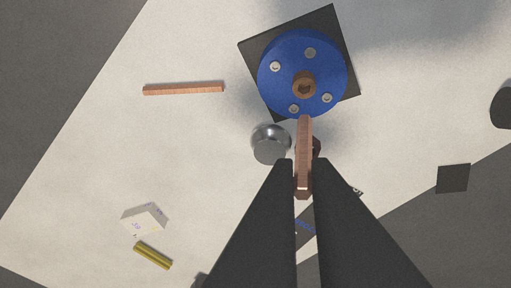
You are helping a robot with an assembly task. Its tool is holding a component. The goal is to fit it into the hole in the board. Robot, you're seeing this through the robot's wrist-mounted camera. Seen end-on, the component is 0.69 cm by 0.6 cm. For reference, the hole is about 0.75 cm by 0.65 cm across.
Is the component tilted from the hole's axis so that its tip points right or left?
right
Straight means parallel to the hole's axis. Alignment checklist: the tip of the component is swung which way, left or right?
right
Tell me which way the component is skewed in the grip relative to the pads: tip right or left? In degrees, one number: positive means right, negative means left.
4
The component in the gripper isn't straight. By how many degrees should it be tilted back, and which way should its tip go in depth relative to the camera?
2°, tip toward the camera
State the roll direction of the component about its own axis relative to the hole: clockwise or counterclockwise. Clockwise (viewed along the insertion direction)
clockwise
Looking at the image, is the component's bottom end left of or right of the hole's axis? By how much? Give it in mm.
left, 1 mm
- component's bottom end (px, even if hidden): [304, 119]
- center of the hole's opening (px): [304, 88]
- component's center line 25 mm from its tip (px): [303, 150]
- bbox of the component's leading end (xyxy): [298, 114, 310, 124]
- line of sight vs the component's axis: 31 deg
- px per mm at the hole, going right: 1.9
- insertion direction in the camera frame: [0.08, -0.59, 0.80]
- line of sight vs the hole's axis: 27 deg
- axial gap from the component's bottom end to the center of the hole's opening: 30 mm
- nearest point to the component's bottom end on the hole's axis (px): [305, 118]
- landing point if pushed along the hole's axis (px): [303, 89]
